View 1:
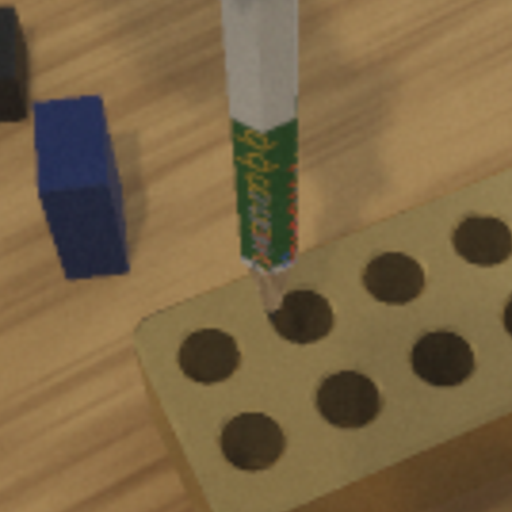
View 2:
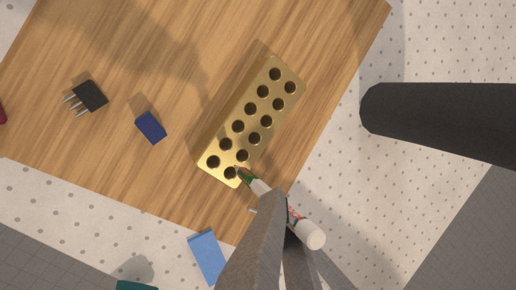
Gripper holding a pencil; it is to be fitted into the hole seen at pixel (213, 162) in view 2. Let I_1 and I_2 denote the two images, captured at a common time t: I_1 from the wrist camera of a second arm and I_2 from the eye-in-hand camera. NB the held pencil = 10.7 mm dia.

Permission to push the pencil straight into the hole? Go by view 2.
No. Move the pencil 15 mm left and 1 mm down in the image. Then guide it straight in.
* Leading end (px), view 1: (272, 319)
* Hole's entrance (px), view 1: (208, 353)
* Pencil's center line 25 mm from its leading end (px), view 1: (269, 243)
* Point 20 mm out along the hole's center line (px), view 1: (201, 302)
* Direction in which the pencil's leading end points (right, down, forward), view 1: [0.04, 0.40, 0.91]
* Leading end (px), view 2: (234, 165)
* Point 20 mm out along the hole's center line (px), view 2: (218, 167)
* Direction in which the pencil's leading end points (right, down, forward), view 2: [-0.34, -0.18, 0.92]
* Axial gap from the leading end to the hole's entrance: 23 mm
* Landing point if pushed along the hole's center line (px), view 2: (228, 159)
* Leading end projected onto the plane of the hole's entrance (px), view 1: (274, 377)
